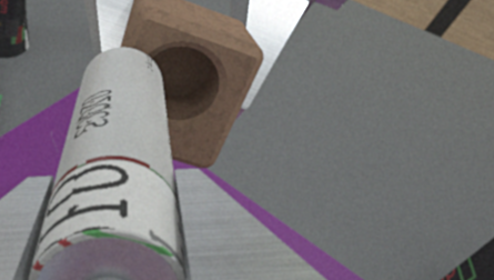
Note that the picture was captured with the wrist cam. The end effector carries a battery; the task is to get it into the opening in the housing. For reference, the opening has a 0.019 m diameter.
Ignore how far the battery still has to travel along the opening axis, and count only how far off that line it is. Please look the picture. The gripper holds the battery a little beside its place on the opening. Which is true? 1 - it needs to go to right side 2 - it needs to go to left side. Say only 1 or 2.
1
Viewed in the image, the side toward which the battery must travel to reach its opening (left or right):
Right
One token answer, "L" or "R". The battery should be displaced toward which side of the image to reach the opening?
R
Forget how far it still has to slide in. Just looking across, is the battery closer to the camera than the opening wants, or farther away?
closer
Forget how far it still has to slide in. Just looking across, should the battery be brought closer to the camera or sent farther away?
farther away
